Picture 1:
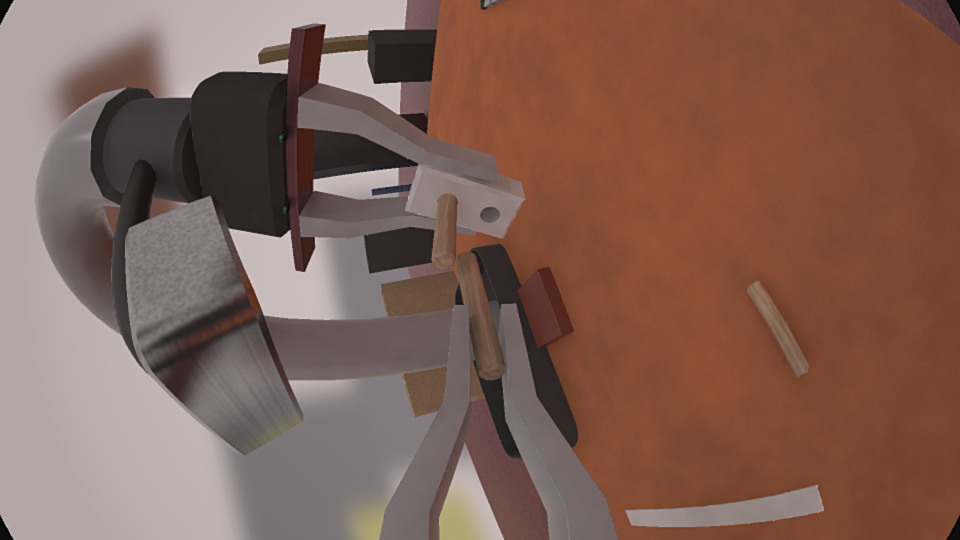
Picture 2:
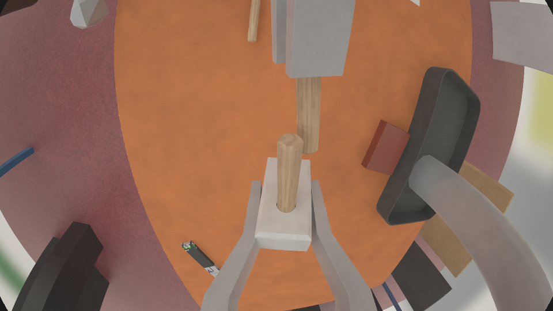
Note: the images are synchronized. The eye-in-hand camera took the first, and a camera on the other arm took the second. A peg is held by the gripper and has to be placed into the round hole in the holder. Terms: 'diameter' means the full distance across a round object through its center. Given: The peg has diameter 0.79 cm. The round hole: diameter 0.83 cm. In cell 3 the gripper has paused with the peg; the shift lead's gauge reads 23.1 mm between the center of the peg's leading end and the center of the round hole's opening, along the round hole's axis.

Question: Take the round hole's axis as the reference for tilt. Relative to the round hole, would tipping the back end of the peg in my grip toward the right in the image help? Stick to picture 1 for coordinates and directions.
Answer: No
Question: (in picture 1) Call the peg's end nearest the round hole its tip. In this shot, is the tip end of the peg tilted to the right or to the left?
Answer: It's tilted to the left.
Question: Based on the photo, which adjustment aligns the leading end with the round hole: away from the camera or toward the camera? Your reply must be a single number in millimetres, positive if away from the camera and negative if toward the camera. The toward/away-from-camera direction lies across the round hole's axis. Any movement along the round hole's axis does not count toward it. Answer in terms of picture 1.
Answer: -2.5
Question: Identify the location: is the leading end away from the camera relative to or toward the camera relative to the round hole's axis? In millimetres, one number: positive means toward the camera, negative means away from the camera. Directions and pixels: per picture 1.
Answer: -2.5
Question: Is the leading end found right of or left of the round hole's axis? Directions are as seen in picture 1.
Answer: Left
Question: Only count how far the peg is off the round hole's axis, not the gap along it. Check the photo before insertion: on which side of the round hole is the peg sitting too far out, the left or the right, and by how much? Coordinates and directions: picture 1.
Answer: The left, 10.6 mm
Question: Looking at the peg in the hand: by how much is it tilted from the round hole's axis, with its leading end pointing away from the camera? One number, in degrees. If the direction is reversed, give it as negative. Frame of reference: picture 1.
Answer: 1.1
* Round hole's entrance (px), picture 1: [490, 214]
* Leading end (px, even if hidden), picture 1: [465, 258]
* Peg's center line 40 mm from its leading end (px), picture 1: [486, 348]
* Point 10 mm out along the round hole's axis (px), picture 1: [491, 229]
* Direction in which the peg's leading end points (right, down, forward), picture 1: [-0.18, -0.67, 0.72]
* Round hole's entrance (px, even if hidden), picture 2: [288, 172]
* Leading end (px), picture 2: [307, 149]
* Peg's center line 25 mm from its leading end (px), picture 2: [308, 83]
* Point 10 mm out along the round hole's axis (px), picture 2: [289, 157]
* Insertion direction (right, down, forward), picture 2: [0.00, 0.72, 0.69]
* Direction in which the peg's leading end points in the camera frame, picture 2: [0.07, 0.81, 0.59]
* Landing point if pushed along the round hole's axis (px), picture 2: [301, 186]
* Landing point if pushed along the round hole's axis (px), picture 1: [465, 221]
